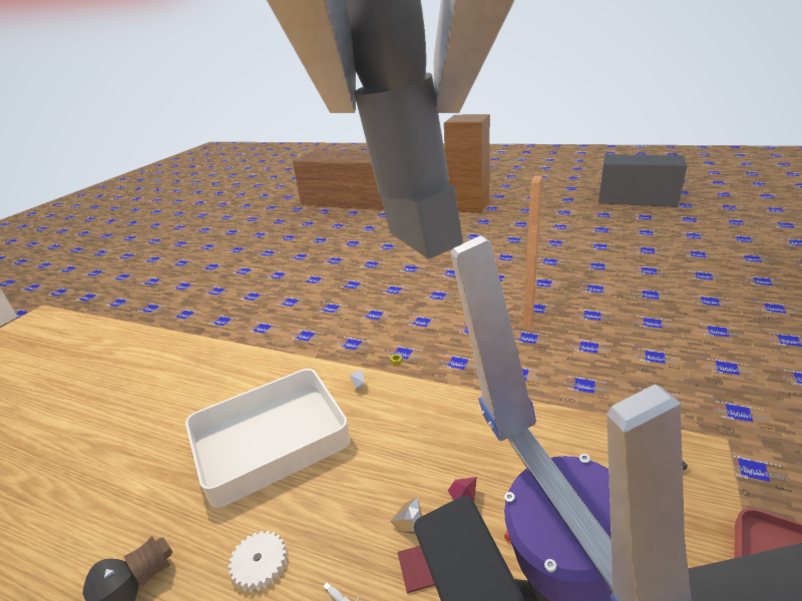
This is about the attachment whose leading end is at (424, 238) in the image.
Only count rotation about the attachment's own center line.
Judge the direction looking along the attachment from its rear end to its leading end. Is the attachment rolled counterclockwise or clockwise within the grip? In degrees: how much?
27 degrees counterclockwise
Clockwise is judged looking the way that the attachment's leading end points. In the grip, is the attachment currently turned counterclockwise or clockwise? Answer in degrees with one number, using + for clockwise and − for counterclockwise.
-27
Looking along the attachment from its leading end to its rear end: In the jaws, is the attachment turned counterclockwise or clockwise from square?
Clockwise
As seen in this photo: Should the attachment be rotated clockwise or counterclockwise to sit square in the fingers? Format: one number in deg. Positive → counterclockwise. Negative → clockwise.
-27
